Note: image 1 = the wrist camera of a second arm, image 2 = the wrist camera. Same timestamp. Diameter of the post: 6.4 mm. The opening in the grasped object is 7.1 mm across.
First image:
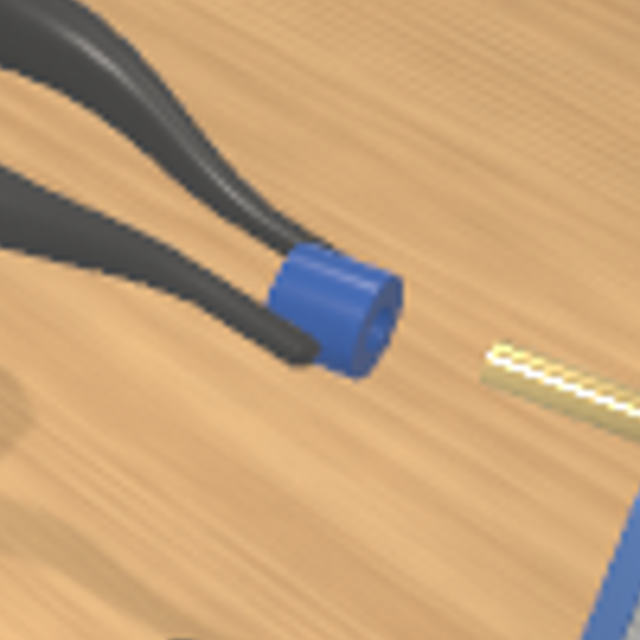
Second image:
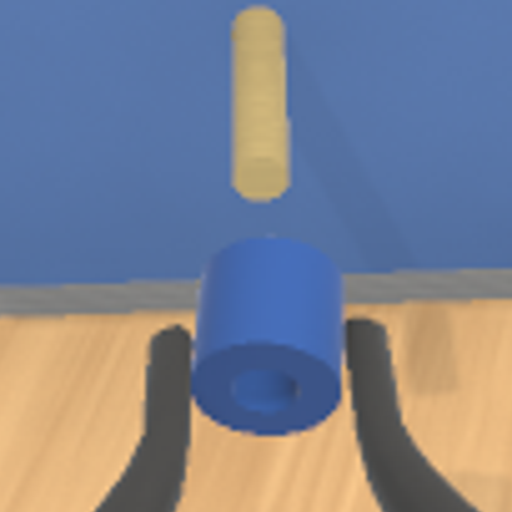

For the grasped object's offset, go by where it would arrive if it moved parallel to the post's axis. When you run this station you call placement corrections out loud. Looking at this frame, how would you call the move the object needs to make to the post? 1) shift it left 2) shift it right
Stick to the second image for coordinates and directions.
1
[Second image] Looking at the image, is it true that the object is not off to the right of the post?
No
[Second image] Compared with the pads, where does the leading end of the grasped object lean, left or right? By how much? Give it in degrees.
Right, 5 deg
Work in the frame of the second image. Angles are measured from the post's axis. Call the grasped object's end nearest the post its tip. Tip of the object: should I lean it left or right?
Left.
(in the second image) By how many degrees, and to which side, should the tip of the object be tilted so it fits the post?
4° to the left
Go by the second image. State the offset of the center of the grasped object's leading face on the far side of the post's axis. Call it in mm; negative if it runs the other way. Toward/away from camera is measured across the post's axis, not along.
0.9
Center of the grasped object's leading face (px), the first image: [378, 329]
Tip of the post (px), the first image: [489, 360]
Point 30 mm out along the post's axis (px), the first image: [287, 284]
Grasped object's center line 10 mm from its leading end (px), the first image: [313, 304]
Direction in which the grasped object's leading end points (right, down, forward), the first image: [0.82, 0.41, -0.41]
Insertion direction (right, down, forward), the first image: [0.85, 0.41, -0.32]
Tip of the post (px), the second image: [261, 179]
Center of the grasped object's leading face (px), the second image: [272, 284]
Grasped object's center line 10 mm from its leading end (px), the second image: [267, 359]
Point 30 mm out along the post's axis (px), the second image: [265, 383]
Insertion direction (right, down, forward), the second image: [0.00, -0.75, 0.66]
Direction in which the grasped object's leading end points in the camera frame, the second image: [0.07, -0.78, 0.62]
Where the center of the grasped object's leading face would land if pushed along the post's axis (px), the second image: [270, 184]
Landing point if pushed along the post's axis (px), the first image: [485, 369]
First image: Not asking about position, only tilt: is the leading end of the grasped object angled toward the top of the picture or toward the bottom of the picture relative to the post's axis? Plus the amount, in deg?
0 deg
